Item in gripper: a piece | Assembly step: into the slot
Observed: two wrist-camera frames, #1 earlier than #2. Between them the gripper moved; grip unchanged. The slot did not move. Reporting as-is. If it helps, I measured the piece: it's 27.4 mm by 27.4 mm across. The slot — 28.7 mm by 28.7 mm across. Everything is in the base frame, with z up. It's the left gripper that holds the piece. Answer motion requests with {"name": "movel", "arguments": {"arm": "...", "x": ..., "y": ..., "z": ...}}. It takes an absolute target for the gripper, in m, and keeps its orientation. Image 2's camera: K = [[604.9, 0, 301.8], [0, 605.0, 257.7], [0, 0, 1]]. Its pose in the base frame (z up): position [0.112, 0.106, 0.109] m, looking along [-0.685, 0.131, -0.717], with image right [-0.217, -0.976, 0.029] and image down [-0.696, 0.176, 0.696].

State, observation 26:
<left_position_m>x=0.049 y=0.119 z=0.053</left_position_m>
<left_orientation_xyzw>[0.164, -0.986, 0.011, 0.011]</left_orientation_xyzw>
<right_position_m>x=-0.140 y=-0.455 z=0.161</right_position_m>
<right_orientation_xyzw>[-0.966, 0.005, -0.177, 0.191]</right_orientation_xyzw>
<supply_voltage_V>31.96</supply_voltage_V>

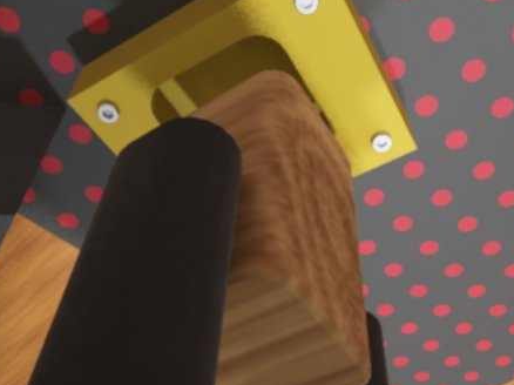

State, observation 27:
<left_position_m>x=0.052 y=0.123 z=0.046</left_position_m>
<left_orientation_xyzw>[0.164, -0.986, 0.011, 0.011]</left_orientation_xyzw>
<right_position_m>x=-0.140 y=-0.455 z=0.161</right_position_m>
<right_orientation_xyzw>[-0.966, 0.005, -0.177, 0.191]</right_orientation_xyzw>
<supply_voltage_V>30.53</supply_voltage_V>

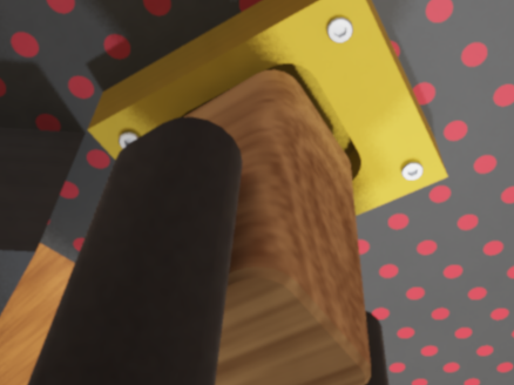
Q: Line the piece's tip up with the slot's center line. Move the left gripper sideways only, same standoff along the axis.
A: {"name": "movel", "arguments": {"arm": "left", "x": 0.051, "y": 0.121, "z": 0.046}}
